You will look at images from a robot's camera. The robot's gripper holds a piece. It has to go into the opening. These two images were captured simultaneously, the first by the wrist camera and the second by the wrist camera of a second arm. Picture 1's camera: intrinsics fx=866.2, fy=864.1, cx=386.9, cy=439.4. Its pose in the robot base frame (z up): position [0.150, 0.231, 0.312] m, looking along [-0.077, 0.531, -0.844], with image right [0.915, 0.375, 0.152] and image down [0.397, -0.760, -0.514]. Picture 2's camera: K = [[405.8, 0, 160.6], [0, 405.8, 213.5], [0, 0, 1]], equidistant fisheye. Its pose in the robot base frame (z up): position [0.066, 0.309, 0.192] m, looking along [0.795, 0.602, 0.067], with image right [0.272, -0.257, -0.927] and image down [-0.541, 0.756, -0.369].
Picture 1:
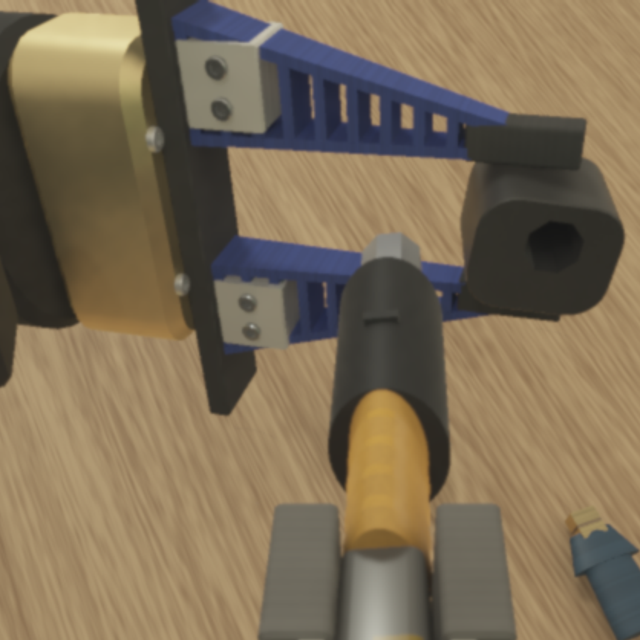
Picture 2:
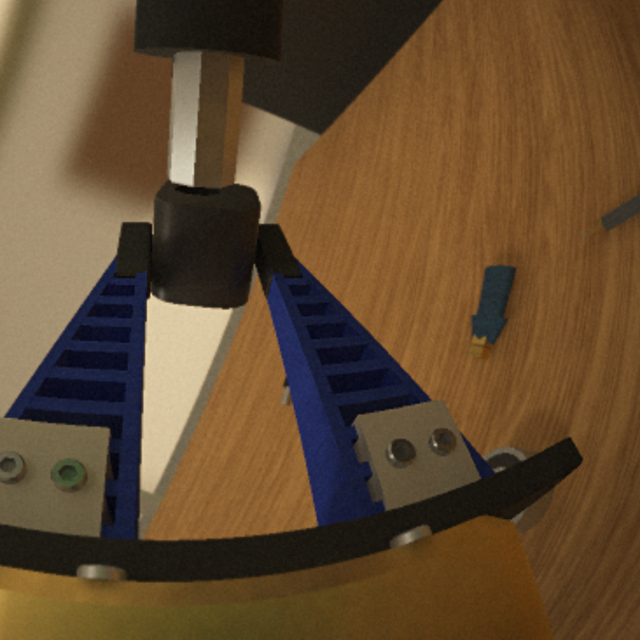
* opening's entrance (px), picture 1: (553,247)
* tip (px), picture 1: (392,257)
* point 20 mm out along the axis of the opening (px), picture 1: (568,302)
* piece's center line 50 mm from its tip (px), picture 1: (389,432)
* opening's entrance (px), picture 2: (197,189)
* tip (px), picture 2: (200,180)
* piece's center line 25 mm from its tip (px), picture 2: (210,31)
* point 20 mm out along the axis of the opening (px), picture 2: (203,109)
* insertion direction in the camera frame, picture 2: [-0.05, 0.96, 0.28]
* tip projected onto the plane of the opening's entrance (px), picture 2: (196,229)
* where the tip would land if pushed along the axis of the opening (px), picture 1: (392,235)
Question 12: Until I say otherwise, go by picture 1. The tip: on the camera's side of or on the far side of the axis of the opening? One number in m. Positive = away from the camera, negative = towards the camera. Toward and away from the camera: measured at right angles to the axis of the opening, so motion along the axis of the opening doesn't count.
-0.0081
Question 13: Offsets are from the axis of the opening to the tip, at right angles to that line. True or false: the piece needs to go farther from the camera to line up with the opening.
True
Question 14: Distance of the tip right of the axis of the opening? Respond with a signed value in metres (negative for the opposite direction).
-0.0309
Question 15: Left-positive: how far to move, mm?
-30.9 mm
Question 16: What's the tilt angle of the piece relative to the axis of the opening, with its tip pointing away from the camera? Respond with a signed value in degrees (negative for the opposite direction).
0
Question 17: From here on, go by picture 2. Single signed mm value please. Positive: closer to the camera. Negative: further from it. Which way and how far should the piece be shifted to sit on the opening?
-31.9
